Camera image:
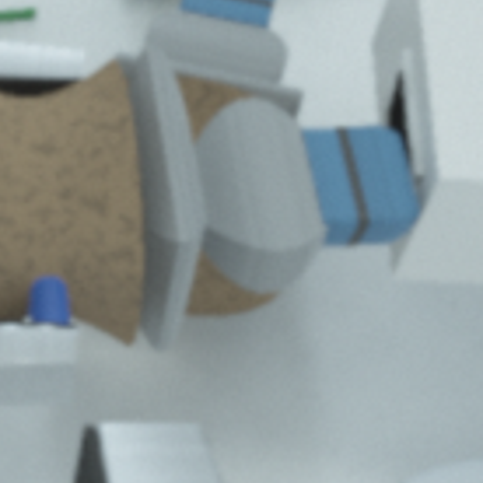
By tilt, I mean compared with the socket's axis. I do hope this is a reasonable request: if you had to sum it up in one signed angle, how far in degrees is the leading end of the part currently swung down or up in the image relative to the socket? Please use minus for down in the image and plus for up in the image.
+6°

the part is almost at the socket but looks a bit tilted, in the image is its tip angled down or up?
its tip is angled up.

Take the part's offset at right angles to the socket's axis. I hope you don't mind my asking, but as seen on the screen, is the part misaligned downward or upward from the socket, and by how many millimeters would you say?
Downward, 8.2 mm

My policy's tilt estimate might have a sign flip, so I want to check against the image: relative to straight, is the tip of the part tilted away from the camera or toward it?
The tip is tilted away from the camera.

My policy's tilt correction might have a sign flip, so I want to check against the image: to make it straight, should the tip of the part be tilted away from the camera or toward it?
The tip should be tilted toward the camera.

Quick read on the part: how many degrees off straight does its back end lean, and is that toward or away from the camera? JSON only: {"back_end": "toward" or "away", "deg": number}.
{"back_end": "toward", "deg": 4}

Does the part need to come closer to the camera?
No.
